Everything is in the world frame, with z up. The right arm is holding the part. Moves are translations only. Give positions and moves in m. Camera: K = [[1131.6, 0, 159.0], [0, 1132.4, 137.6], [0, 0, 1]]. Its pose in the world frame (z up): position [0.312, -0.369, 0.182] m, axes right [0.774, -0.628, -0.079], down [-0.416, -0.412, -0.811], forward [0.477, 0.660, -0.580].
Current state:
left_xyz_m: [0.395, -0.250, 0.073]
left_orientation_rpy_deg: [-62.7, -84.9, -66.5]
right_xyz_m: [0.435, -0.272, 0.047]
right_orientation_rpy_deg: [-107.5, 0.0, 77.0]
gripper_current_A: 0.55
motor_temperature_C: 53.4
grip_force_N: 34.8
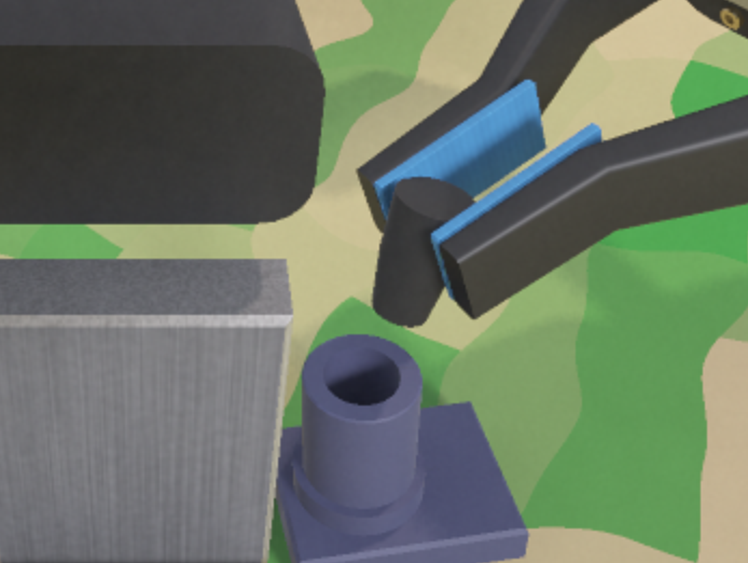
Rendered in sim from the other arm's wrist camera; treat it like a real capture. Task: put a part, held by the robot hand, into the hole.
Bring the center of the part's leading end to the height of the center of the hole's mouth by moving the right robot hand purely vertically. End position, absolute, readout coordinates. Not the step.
[0.435, -0.272, 0.033]
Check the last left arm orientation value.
[-62.7, -84.9, -66.5]
